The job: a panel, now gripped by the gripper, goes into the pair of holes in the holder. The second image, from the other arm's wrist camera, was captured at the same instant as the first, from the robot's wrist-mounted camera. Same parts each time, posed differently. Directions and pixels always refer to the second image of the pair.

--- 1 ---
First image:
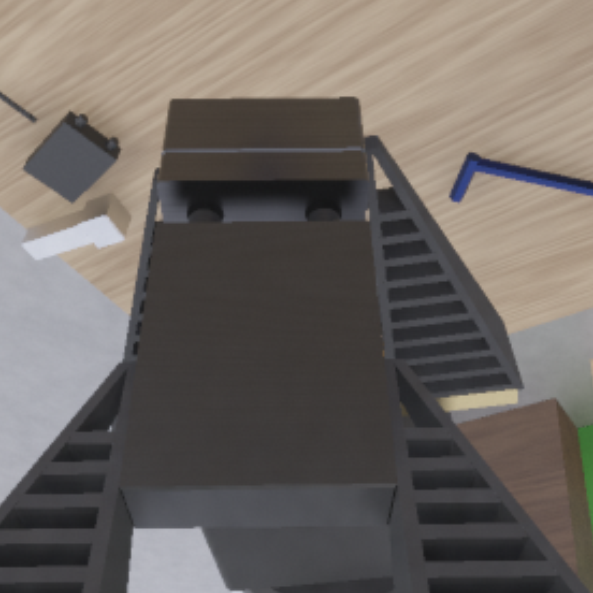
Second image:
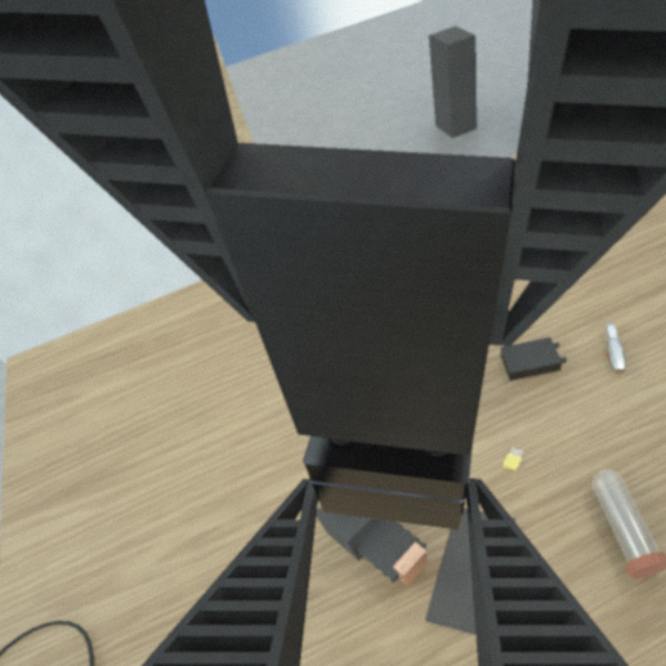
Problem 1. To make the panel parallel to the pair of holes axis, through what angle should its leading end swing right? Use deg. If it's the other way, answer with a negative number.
0

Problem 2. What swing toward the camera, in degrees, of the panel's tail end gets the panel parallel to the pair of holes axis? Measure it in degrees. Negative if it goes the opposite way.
0

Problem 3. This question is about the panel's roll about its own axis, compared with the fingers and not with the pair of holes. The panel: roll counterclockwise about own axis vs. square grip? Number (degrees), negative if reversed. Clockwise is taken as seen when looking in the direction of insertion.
0
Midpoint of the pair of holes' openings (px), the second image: [389, 444]

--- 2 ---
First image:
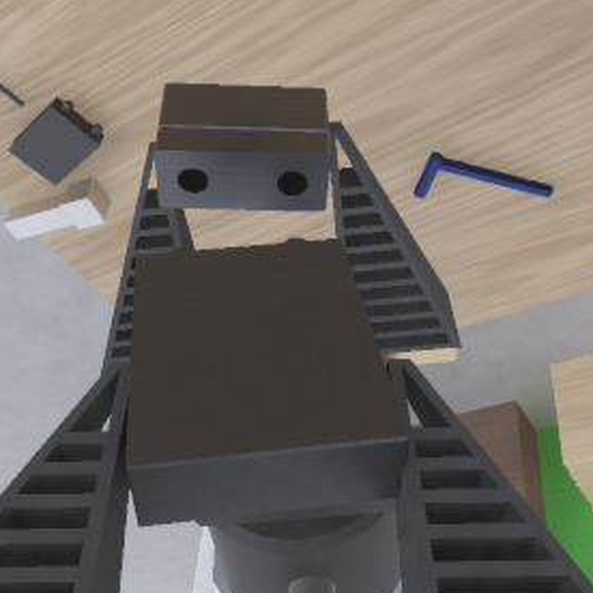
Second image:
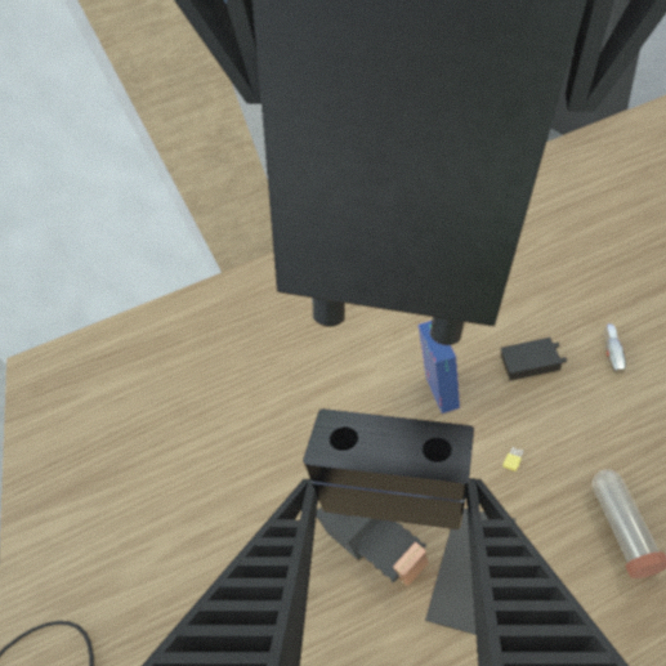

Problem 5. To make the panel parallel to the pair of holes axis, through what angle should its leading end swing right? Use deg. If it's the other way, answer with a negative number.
9

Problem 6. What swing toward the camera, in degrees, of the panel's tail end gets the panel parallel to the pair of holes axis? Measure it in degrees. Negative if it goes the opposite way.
12

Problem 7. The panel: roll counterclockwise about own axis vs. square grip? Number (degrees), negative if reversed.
1
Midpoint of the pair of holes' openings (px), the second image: [389, 444]

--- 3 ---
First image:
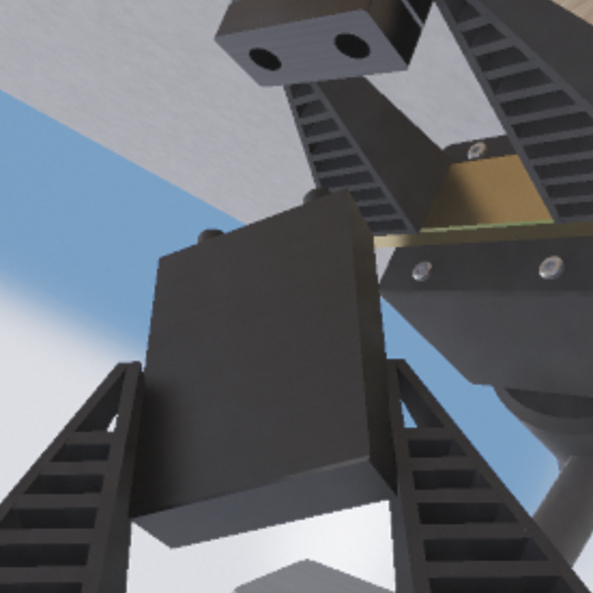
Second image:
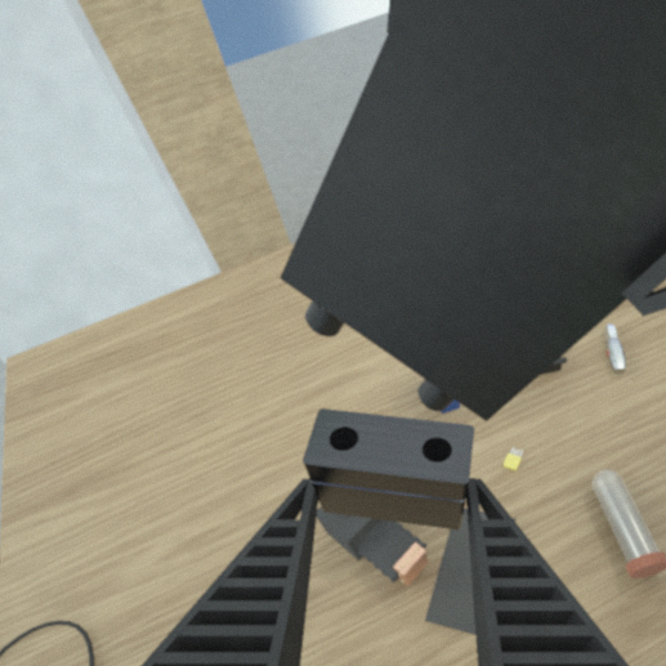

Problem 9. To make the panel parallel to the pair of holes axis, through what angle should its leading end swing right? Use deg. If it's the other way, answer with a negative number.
33

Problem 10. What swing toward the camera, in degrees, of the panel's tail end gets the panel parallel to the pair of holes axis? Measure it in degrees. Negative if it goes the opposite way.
0

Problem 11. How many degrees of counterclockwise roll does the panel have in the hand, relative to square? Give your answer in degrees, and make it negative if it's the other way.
25
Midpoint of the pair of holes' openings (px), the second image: [389, 444]

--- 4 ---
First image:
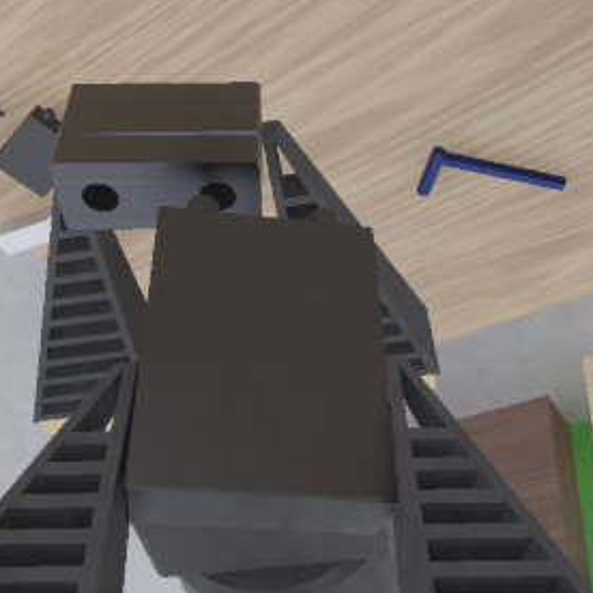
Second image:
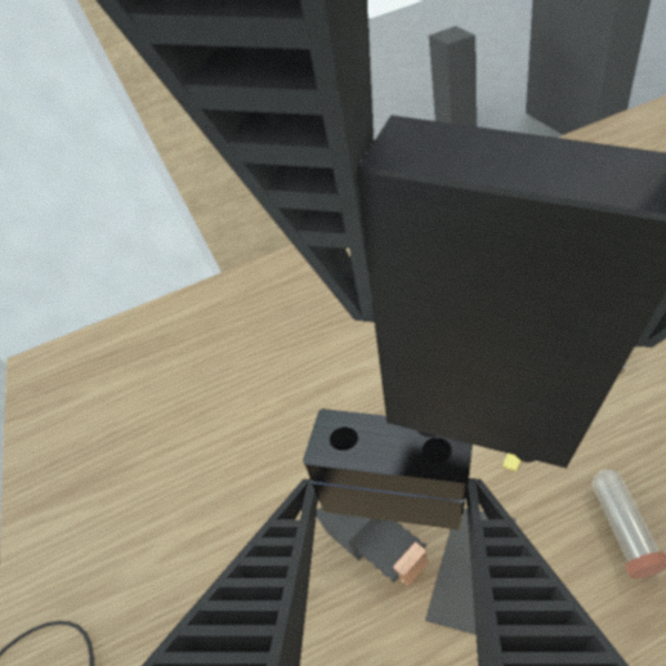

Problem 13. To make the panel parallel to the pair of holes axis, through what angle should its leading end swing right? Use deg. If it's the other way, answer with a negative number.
0

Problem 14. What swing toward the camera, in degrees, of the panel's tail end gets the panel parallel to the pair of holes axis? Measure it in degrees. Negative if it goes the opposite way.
-3

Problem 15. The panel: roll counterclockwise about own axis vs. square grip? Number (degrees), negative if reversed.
-9
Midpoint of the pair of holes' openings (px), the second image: [389, 444]

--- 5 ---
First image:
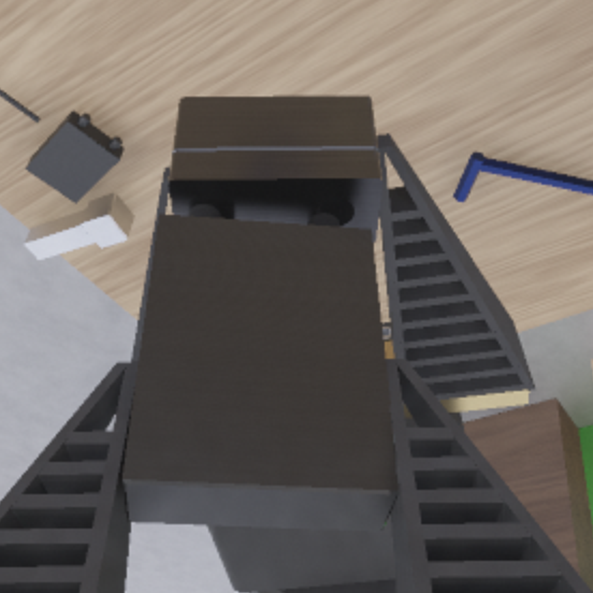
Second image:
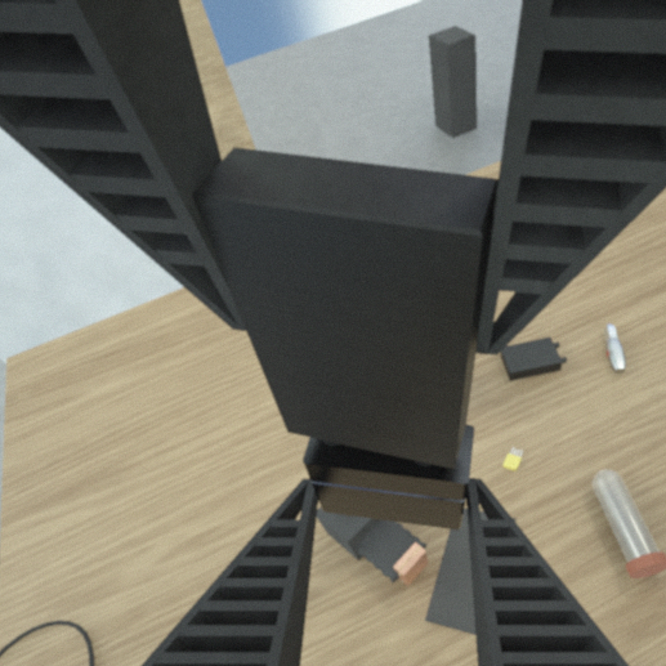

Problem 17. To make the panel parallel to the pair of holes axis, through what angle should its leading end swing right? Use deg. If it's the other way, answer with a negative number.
0

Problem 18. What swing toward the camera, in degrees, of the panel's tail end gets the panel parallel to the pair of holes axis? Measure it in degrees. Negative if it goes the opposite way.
0

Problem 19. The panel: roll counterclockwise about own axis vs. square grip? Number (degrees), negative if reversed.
-6
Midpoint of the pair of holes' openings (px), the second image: [389, 444]

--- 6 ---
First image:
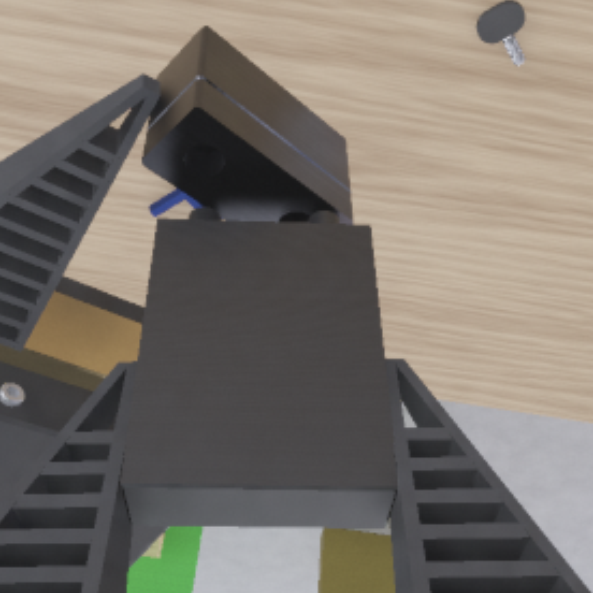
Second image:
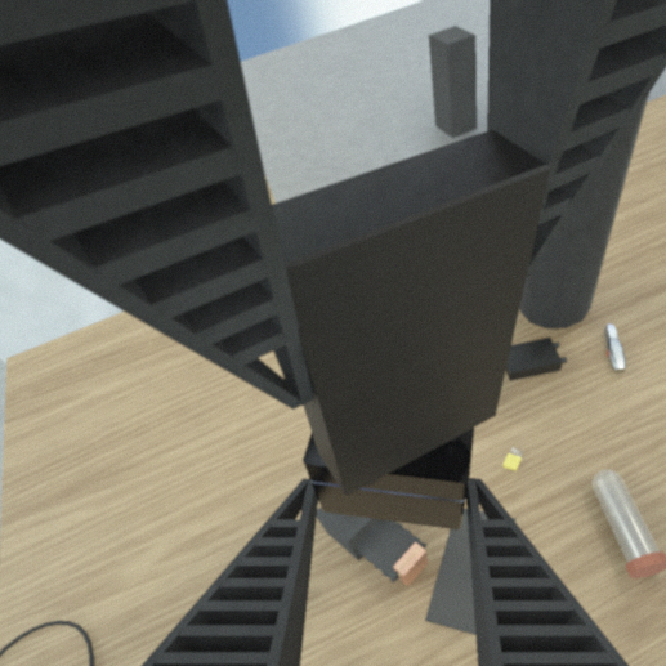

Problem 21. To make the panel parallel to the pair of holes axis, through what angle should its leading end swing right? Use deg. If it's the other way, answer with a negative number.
0

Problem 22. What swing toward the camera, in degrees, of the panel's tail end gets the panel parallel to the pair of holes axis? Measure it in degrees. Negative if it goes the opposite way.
0

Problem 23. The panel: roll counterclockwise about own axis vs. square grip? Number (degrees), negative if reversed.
-3
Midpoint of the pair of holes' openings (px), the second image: [389, 444]
